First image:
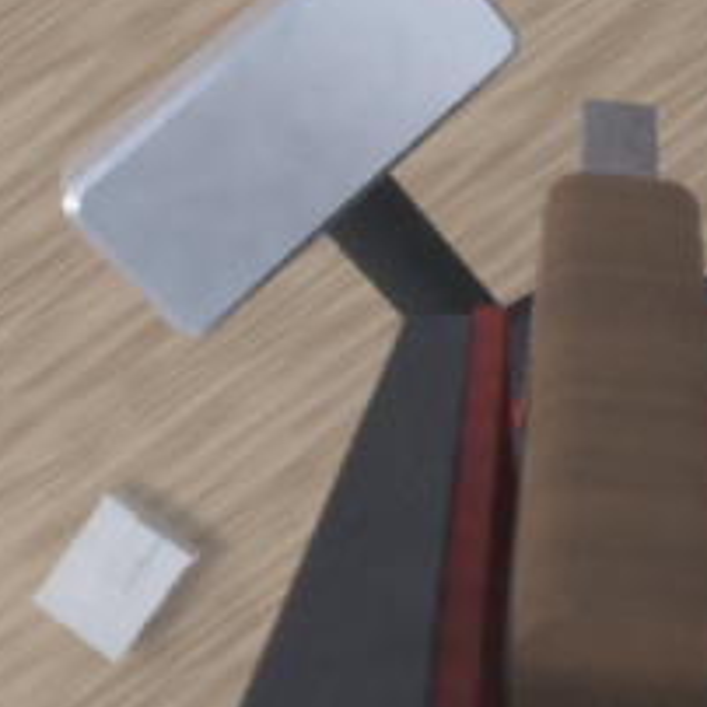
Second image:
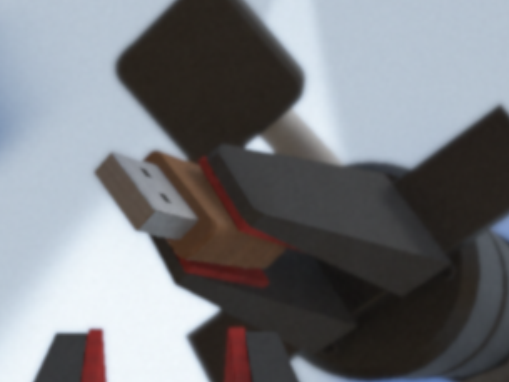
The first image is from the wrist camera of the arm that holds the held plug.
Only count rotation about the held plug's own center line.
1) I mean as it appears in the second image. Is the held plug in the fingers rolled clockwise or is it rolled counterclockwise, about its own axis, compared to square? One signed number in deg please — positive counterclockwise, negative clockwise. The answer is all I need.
6.6

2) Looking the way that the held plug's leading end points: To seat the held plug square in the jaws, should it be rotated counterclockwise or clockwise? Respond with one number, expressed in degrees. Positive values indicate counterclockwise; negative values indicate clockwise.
6.6

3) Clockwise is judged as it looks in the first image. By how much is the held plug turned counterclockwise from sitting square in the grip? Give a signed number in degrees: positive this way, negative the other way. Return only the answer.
-6.6
